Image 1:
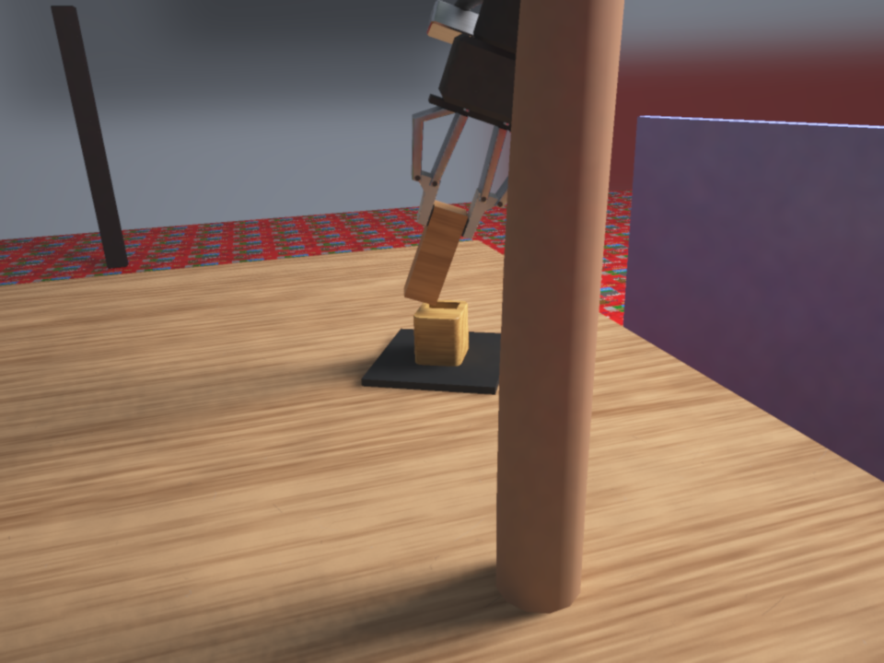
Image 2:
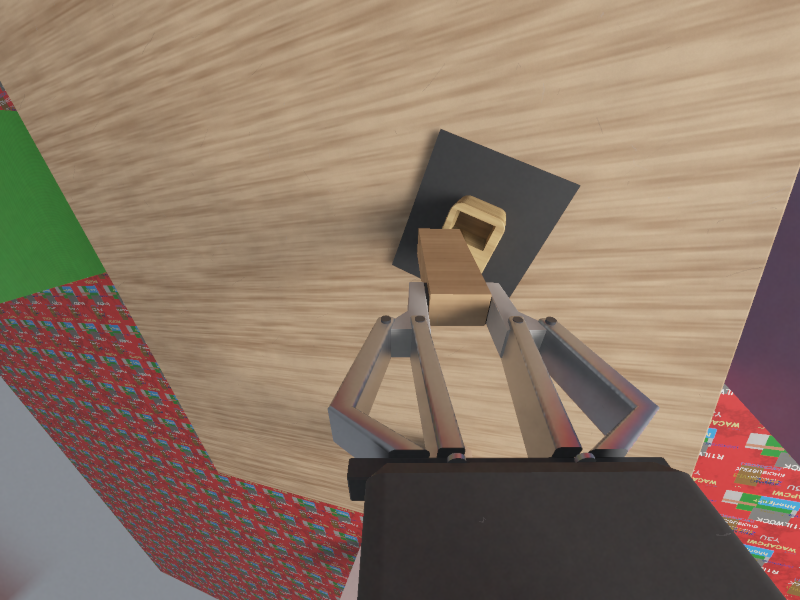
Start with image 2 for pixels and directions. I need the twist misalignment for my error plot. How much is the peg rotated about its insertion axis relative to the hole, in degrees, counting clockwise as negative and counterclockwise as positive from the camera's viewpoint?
17°

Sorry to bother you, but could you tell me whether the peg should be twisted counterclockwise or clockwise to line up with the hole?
Clockwise

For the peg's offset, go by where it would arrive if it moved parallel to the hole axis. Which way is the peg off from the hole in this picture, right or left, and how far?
Left, 22.2 mm

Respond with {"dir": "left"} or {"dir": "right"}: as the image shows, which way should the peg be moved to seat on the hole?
{"dir": "right"}

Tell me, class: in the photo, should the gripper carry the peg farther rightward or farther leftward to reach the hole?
It should carry it farther rightward.

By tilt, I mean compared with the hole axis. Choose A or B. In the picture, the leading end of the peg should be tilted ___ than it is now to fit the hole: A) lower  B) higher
A

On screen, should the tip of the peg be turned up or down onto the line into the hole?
down

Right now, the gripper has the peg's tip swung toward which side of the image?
Left

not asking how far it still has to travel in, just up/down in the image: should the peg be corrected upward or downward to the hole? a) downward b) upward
b
